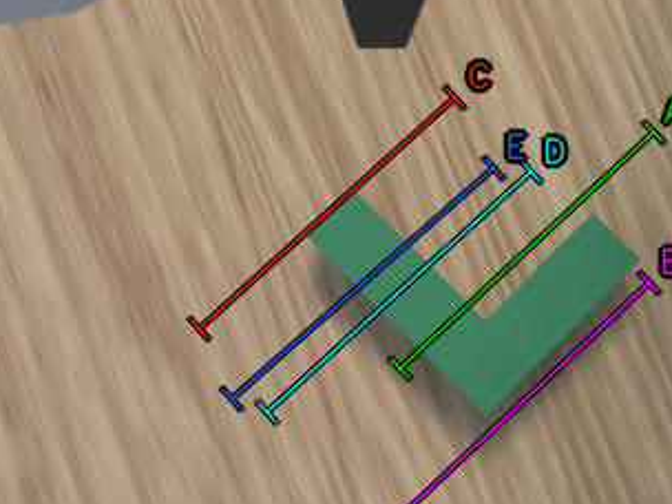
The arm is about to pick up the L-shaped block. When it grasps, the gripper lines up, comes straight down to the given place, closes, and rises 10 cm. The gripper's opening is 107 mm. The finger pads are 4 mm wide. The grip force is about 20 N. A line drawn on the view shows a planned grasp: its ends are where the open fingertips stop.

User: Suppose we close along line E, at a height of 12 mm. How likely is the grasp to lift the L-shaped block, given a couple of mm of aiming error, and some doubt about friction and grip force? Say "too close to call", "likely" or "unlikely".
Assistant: likely
